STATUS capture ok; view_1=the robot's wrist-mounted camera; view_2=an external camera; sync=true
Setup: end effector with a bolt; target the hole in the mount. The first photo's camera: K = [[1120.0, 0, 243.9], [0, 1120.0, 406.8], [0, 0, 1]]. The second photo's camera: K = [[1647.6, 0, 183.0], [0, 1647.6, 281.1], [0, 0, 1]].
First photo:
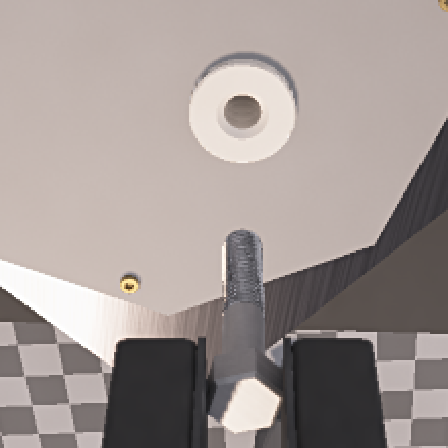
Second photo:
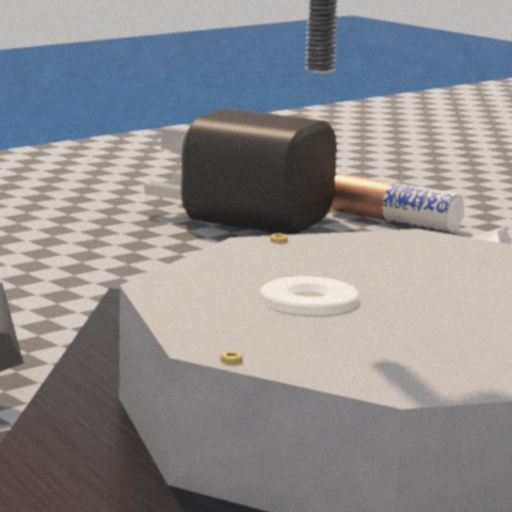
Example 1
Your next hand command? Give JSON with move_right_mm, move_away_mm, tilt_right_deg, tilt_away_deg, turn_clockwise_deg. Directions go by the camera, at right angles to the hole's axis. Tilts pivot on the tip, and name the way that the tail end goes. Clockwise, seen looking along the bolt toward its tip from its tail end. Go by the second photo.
{"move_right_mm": -0.3, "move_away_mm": 0.3, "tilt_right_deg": 0, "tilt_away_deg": 0, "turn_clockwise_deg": 0}
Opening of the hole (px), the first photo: x=242, y=115
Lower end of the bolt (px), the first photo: x=242, y=245
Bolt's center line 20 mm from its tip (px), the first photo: x=243, y=322
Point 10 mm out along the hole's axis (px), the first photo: x=242, y=140
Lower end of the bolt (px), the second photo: x=320, y=70
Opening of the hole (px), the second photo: x=309, y=290
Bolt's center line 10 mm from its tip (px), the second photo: x=322, y=18
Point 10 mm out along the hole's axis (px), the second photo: x=311, y=242
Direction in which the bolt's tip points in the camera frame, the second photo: [-0.02, 0.96, 0.29]
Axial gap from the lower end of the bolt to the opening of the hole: 44.6 mm
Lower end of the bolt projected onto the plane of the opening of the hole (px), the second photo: x=310, y=290
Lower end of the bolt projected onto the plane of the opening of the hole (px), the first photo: x=242, y=113
